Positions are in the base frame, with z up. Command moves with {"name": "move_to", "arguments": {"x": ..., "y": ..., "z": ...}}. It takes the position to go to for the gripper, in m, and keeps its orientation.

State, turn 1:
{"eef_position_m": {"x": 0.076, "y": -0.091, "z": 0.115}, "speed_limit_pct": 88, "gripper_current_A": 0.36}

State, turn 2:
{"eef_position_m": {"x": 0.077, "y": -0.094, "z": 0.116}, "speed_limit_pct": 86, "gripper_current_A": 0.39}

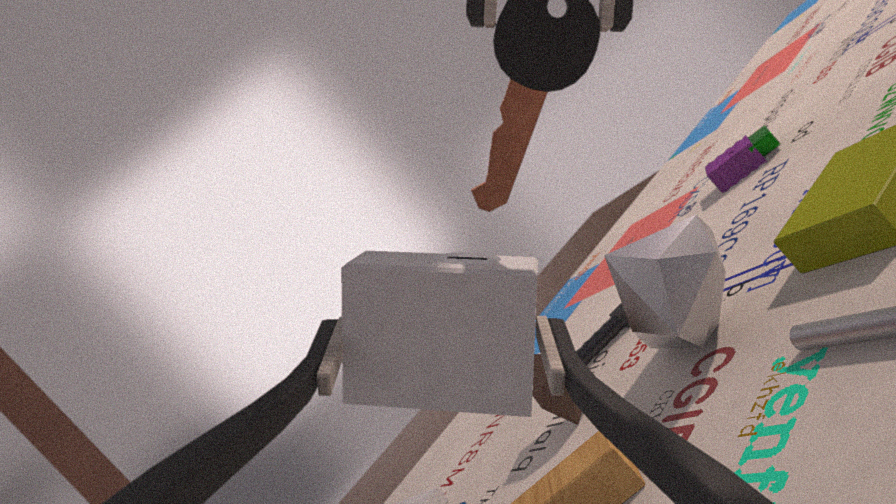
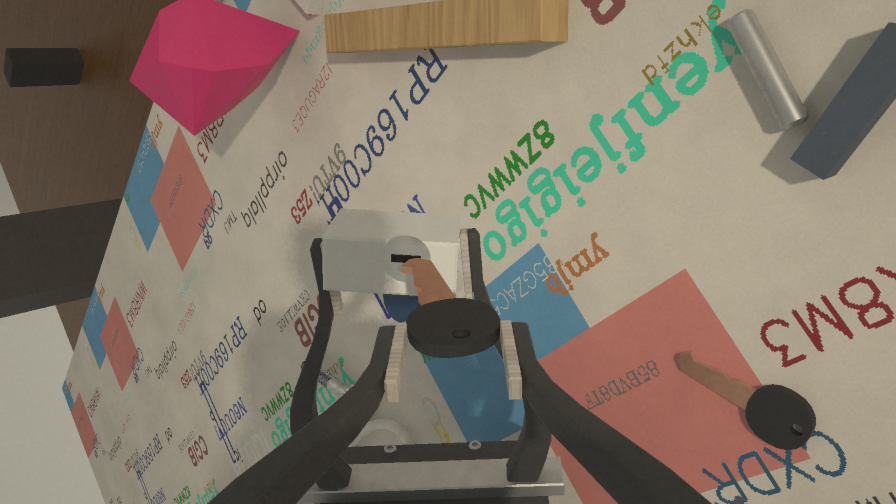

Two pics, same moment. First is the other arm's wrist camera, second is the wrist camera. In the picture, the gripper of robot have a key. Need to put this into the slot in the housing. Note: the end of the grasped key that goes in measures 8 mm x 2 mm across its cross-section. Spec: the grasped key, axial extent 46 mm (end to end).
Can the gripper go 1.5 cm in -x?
{"name": "move_to", "arguments": {"x": 0.062, "y": -0.094, "z": 0.116}}
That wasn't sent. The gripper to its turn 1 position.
{"name": "move_to", "arguments": {"x": 0.076, "y": -0.091, "z": 0.115}}
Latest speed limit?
86%
